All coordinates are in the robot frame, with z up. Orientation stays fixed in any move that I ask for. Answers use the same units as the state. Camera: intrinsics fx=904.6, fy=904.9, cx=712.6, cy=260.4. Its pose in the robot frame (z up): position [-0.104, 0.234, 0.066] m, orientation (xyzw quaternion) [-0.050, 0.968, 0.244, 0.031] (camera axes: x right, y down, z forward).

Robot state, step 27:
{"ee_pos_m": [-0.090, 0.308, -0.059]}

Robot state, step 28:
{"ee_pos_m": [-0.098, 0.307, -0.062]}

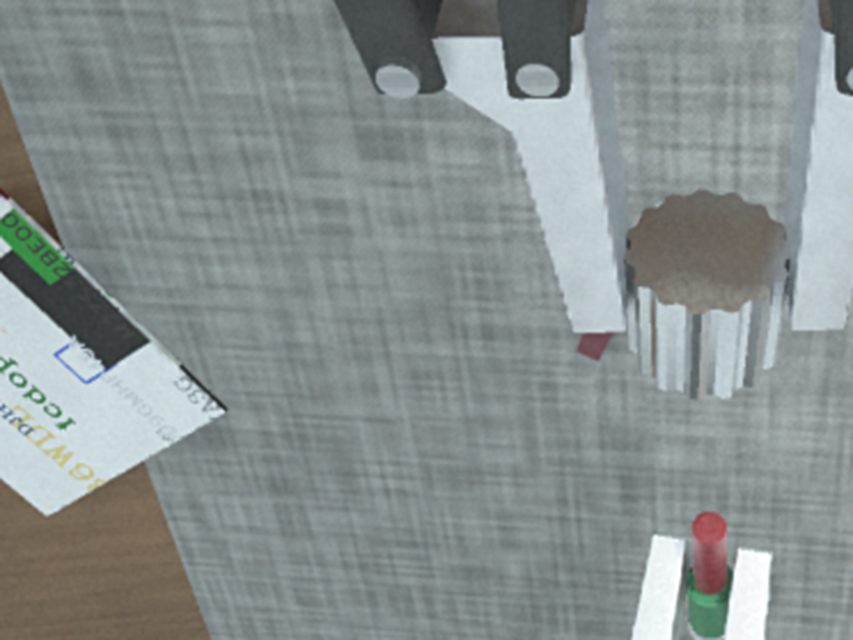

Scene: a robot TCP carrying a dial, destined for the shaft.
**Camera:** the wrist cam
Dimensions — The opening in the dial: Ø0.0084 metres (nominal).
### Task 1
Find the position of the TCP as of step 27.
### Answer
[-0.090, 0.308, -0.059]
